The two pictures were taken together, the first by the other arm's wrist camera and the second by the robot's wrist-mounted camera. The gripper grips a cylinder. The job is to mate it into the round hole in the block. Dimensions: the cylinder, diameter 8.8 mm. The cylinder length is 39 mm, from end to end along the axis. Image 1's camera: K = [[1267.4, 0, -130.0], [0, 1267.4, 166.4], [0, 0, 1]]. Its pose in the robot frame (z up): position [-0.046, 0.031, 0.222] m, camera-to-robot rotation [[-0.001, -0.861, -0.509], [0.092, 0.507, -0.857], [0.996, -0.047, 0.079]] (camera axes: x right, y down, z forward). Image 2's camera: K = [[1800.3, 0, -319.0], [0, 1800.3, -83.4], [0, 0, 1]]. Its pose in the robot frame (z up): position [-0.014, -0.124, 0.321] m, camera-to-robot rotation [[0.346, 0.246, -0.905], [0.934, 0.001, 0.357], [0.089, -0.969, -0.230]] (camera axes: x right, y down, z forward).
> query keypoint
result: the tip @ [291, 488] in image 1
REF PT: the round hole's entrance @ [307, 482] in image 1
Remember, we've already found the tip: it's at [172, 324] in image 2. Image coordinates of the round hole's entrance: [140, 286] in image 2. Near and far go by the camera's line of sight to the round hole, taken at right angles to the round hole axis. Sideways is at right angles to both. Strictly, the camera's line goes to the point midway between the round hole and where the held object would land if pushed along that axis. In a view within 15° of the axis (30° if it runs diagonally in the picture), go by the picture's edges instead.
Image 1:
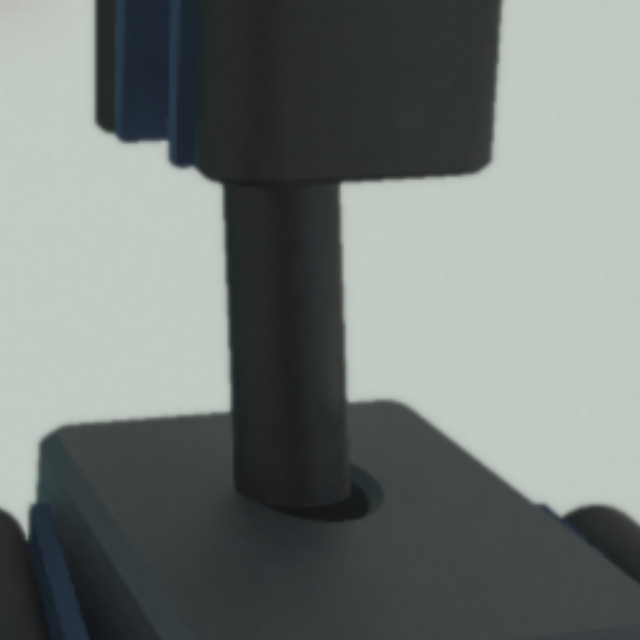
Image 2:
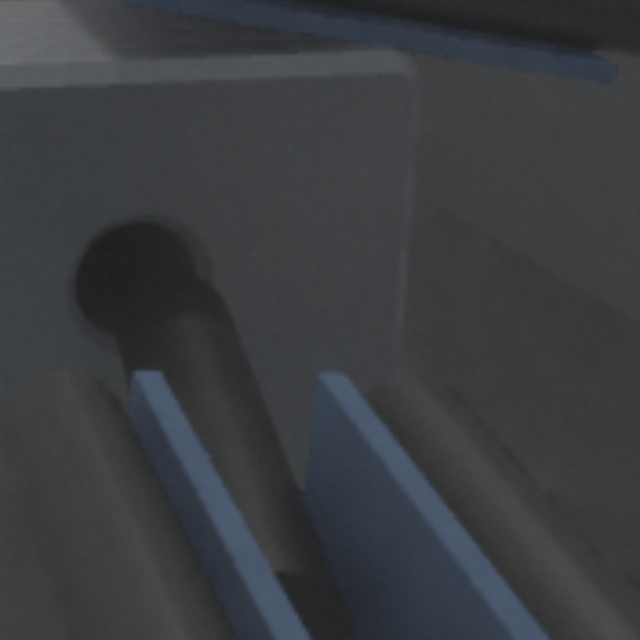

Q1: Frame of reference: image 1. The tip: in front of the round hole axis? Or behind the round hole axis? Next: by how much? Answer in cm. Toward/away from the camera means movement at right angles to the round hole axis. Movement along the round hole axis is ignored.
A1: in front, 0.34 cm

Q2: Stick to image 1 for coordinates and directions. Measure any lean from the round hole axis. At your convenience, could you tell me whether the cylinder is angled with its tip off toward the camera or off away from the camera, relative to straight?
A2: Toward

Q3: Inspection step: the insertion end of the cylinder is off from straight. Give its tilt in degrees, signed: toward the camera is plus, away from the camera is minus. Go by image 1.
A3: 10°

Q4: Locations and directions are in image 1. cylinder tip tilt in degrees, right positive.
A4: 8

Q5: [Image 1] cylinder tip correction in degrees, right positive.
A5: -8

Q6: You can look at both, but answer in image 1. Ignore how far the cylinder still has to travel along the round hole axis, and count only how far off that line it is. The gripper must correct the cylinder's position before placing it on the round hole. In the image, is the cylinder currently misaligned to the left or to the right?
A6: To the left

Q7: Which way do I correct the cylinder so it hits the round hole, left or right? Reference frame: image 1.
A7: right
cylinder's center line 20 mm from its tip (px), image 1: [282, 237]
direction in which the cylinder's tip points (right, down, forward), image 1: [0.06, 1.00, 0.06]
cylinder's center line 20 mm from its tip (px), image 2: [215, 461]
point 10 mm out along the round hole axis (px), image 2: [189, 342]
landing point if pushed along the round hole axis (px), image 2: [166, 318]
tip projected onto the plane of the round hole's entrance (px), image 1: [289, 500]

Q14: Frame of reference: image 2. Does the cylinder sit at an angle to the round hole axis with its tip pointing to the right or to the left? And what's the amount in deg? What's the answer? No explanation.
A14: right, 11°
